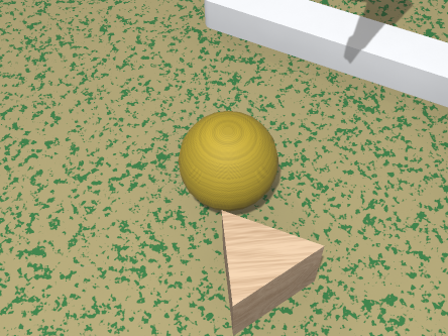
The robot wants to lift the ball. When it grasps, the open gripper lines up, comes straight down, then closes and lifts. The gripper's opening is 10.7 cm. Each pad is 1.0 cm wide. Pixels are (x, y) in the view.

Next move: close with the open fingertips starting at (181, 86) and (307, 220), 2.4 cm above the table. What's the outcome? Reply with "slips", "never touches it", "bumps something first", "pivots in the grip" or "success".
success
